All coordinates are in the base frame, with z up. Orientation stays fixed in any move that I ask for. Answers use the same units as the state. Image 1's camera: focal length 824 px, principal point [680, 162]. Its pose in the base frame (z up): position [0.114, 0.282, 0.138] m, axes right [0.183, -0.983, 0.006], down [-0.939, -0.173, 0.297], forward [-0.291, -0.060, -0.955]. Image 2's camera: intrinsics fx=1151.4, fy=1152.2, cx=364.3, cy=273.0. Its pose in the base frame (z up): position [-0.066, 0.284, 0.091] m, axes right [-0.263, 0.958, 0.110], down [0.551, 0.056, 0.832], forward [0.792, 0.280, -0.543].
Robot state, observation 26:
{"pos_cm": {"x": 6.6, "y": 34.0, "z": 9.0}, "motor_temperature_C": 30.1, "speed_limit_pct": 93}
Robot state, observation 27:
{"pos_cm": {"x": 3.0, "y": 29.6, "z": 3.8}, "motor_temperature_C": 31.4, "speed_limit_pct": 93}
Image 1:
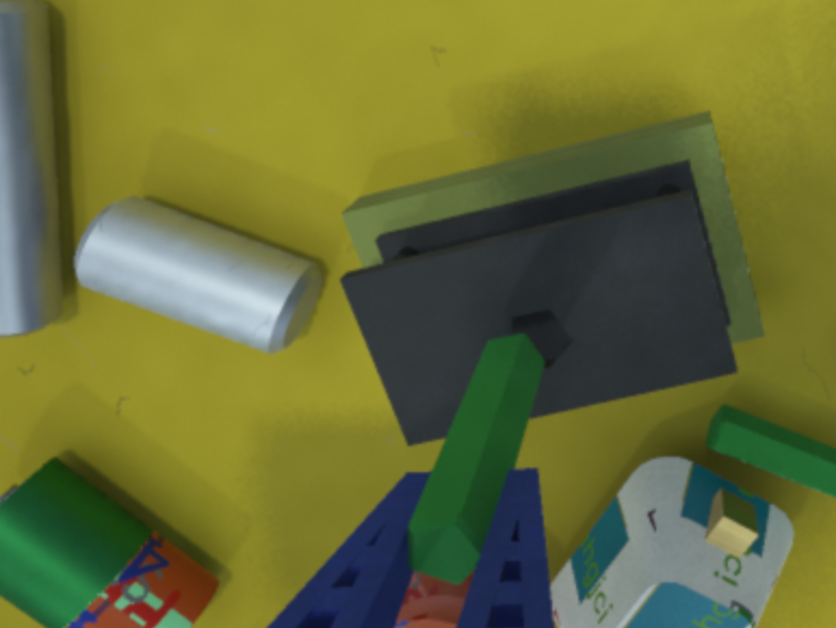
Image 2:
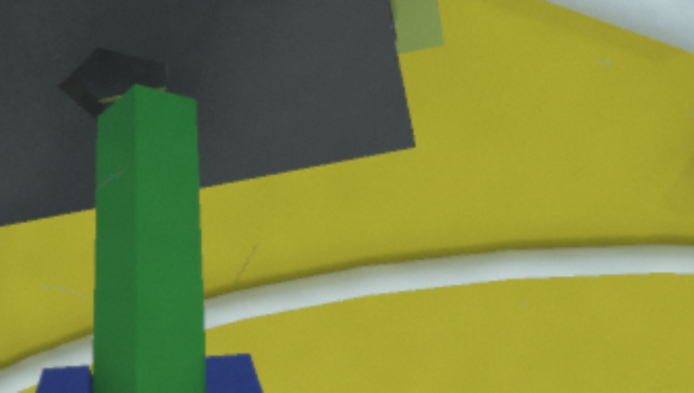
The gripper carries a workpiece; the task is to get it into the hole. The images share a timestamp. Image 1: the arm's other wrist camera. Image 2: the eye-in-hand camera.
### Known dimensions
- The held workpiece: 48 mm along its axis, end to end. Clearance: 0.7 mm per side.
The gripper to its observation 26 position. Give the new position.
{"x": 6.6, "y": 34.0, "z": 9.0}
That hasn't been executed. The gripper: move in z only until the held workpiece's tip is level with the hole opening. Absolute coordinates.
{"x": 3.0, "y": 29.6, "z": 3.3}
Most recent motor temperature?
31.4 C
